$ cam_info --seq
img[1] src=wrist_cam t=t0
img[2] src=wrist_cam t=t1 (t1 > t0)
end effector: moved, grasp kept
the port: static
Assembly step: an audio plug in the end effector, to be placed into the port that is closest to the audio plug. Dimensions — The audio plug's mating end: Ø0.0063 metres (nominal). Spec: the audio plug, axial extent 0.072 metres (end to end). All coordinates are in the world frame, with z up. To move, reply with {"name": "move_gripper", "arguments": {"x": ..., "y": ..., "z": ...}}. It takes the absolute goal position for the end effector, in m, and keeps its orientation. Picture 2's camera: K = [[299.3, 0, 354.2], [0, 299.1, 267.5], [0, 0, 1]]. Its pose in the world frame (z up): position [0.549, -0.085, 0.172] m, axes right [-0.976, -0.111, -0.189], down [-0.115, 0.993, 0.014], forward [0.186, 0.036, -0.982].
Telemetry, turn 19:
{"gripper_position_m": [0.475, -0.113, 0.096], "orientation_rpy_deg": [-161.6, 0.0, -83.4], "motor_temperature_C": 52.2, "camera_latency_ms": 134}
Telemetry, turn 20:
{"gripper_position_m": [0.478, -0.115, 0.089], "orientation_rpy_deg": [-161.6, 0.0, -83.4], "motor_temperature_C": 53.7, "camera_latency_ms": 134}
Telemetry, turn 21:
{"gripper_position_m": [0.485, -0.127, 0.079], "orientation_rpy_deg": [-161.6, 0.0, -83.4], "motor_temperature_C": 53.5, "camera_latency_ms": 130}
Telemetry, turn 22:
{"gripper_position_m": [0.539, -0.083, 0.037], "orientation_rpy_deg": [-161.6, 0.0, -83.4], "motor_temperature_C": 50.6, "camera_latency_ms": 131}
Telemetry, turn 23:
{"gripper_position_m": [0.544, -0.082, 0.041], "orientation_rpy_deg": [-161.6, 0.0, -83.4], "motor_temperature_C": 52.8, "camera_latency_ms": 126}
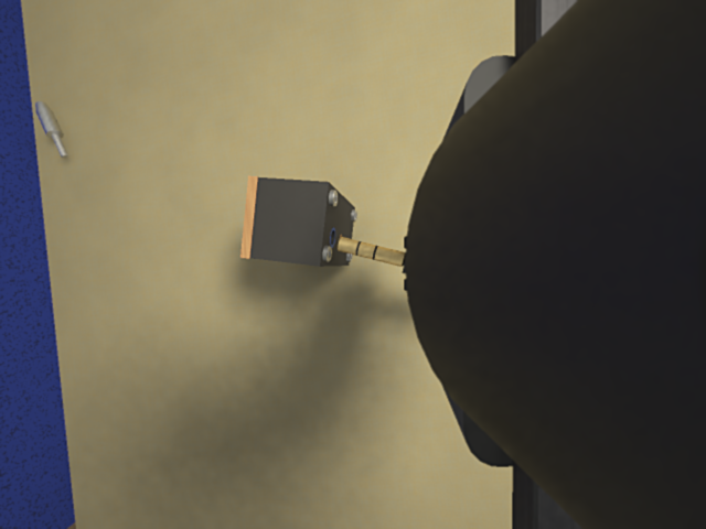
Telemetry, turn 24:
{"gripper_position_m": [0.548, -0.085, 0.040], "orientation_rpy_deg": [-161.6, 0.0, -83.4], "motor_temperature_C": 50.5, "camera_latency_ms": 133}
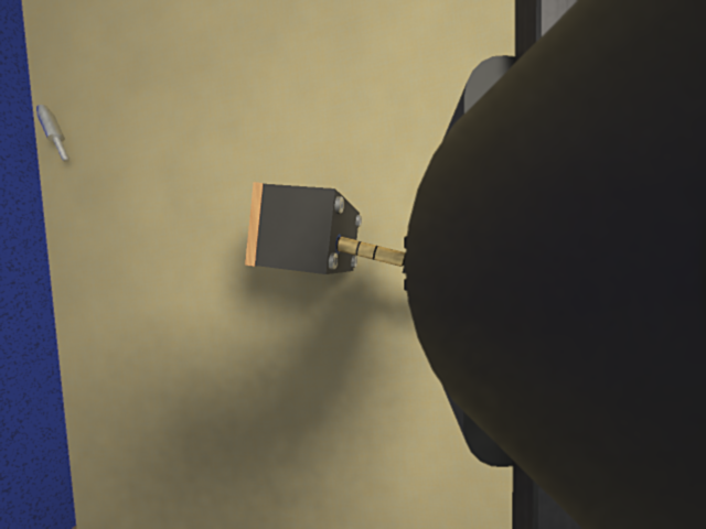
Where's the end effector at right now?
[0.548, -0.085, 0.040]
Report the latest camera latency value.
133 ms
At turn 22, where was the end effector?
[0.539, -0.083, 0.037]
